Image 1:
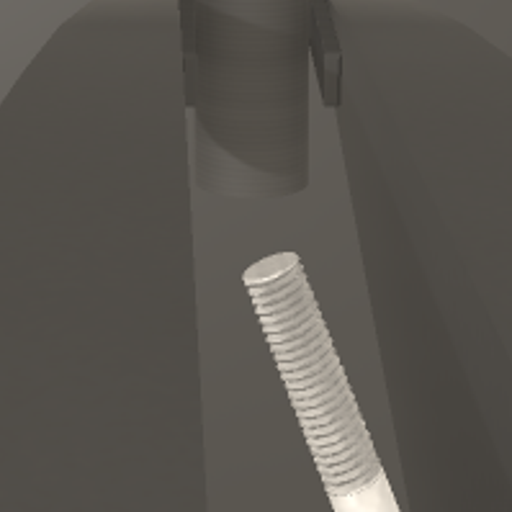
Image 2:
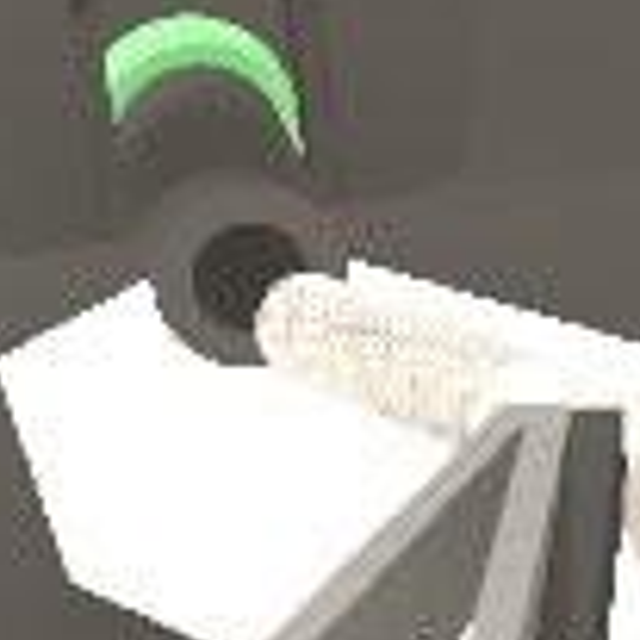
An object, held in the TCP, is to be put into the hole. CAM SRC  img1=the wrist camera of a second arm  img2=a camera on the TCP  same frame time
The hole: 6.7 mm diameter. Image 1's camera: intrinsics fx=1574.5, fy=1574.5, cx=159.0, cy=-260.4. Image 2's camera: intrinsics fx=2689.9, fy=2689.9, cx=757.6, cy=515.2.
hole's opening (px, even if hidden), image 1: (251,180)
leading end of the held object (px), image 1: (269,265)
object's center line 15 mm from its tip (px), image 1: (327,411)
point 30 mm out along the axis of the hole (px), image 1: (250,485)
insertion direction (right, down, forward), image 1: [0.00, -1.00, -0.03]
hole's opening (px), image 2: (250,278)
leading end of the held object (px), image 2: (302,323)
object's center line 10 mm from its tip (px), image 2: (397,362)
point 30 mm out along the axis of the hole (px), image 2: (328,483)
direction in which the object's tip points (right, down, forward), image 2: [-0.62, -0.26, 0.75]
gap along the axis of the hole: 8.4 mm
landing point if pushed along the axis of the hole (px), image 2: (282,273)
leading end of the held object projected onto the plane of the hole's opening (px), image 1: (269,179)
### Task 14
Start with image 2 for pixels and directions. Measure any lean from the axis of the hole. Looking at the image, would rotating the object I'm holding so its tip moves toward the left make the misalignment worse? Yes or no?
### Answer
Yes
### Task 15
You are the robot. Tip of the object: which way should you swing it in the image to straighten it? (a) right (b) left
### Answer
a
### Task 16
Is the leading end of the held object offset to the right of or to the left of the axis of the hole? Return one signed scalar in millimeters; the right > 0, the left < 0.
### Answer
1.8
